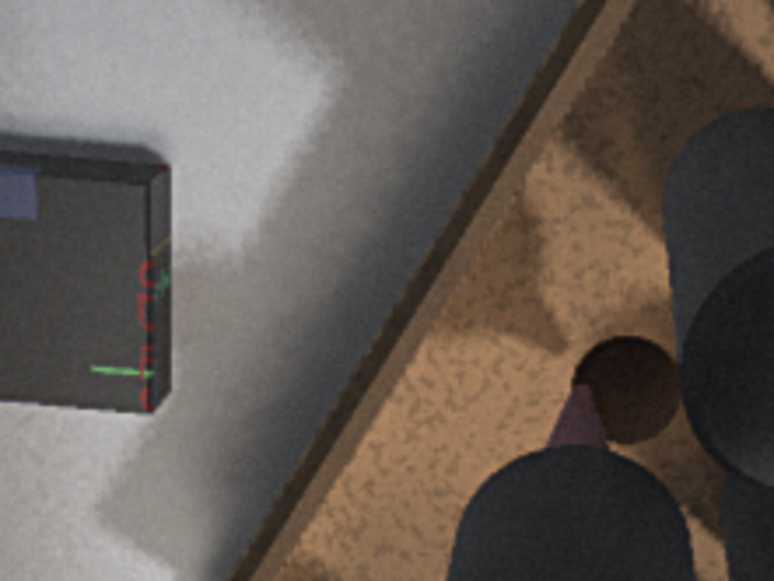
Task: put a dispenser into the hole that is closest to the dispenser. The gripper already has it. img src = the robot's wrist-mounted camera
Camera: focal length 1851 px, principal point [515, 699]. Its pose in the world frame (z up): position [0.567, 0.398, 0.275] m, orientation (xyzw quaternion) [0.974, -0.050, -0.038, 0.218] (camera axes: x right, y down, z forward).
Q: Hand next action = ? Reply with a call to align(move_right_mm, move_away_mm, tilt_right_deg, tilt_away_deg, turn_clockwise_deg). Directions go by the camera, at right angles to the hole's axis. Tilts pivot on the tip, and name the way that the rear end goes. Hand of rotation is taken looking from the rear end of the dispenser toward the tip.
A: align(4.8, 2.4, 0, 0, 0)

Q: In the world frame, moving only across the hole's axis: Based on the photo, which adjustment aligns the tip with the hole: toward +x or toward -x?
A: +x

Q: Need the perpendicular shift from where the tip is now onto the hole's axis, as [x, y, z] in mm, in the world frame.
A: [4.5, -3.0, 0.0]

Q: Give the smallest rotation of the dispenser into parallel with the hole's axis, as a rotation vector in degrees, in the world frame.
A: [0, 0, 0]
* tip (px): [580, 395]
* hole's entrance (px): [626, 390]
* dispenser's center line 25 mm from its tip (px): [576, 472]
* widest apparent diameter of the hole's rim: 112 px
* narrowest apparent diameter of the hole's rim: 108 px
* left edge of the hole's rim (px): [570, 389]
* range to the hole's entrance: 20.3 cm
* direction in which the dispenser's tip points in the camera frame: [0.04, -0.43, 0.90]
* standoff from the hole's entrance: 11 mm
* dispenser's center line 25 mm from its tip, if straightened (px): [574, 472]
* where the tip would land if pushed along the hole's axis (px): [582, 367]
